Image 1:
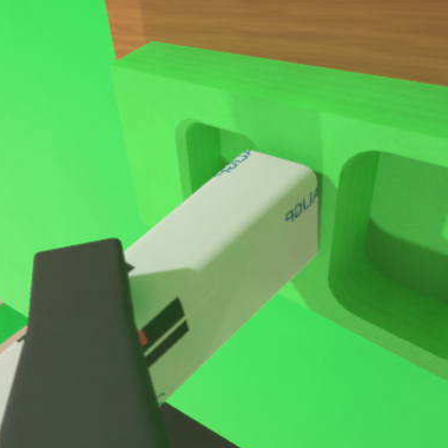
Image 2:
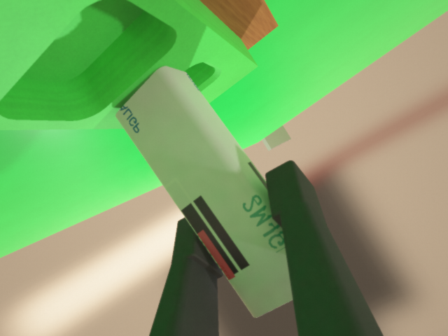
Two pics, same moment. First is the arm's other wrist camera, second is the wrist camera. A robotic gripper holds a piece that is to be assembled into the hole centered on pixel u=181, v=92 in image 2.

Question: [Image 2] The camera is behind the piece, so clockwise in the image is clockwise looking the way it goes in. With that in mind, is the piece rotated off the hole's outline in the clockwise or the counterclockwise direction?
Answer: It's rotated off in the counterclockwise direction.

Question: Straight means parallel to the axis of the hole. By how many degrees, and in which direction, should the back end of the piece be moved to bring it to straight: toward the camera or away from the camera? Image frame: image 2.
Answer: 1.9°, away from the camera

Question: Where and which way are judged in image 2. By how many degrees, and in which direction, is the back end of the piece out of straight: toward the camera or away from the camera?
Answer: 1.9°, toward the camera

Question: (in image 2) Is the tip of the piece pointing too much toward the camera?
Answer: No

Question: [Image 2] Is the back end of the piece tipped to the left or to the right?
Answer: right

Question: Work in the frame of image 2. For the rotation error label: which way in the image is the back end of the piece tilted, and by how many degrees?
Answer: Right, 4.4°

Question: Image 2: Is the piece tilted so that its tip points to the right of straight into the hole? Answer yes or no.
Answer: no

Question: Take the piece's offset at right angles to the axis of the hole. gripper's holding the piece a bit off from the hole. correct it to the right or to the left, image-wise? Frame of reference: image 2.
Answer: to the right

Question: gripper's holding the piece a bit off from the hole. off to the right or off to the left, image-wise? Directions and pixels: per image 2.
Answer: to the left

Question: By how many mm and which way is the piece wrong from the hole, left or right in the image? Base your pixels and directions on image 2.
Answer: 10.5 mm left

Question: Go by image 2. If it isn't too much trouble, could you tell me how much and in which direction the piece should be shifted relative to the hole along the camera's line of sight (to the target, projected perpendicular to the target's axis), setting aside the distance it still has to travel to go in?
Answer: 17.3 mm away from the camera
